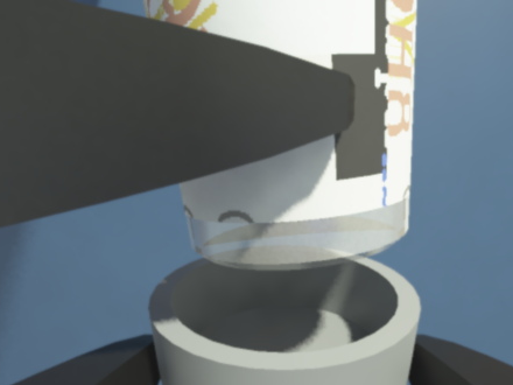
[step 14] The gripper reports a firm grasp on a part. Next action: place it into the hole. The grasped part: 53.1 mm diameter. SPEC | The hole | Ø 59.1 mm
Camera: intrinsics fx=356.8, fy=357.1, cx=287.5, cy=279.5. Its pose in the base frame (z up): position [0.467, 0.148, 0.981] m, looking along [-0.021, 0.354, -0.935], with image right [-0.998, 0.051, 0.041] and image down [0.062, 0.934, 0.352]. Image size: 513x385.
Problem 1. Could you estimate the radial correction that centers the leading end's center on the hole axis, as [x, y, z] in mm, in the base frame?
[3.5, -0.1, 1.0]
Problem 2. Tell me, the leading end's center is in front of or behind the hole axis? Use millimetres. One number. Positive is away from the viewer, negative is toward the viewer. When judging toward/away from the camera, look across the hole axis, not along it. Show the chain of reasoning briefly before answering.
Leading end at [298, 236], hole at [284, 287]
Gap along the axis ≈ 13.8 mm
Pushed straight in, it lands at [297, 285]
Its miss has a component of 1.9 px away from the viewer
Scale that way ≈ 1.59 px/mm
Offset = 1.9 / 1.59 = 1.2 mm
So: 1.2
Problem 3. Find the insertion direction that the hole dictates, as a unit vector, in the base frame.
[0.05, 1.00, -0.07]
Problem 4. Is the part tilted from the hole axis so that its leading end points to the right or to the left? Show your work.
Leading end at [298, 236]
30 mm back along its center line: [288, 107]
If it were straight, that would be at [300, 106]
The difference has a component of 12.7 px to the left
At about 4.47 px/mm, that's 12.7 / 4.47 = 2.8 mm
Its back end leans asin(2.8 / 30) = 5° that way, so its leading end points to the right
So: Right
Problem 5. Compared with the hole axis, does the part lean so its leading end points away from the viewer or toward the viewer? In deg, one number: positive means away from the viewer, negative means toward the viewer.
-3
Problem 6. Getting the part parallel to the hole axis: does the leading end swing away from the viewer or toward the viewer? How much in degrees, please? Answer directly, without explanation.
3 degrees away
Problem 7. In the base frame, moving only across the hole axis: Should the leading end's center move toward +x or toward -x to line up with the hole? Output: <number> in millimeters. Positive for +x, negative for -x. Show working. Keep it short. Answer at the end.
Move to the right ≈ -3.4 mm, along [-1.00, 0.06, 0.05]
Move away from the viewer ≈ -1.2 mm, along [-0.06, -0.06, -1.00]
x: -3.4 × -1.0 + -1.2 × -0.06 = 3.5 mm
So: 3.5
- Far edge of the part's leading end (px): [297, 216]
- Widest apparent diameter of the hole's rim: 226 px
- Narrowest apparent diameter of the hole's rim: 102 px
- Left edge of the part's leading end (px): [204, 244]
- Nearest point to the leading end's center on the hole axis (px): [284, 237]
